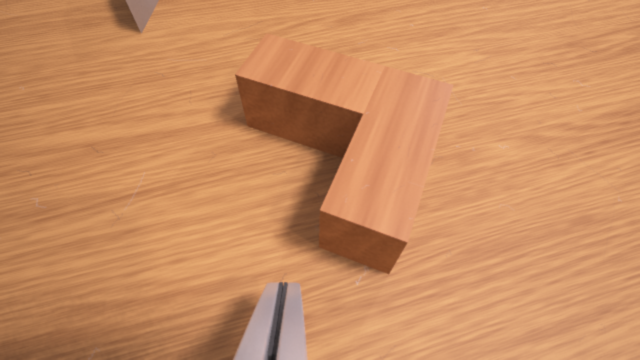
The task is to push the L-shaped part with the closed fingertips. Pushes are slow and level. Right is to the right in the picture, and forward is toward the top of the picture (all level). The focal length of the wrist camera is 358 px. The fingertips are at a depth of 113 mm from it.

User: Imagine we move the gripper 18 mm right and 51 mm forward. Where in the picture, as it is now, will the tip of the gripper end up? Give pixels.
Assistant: (336, 155)

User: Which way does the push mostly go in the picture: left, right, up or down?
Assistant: up

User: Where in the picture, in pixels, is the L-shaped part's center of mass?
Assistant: (352, 134)

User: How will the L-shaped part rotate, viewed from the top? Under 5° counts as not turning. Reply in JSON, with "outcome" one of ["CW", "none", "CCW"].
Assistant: {"outcome": "none"}

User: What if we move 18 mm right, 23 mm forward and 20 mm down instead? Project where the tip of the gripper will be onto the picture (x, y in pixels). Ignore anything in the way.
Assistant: (334, 242)

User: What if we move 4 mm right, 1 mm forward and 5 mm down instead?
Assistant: (296, 288)

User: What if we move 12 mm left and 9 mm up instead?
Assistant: (240, 279)
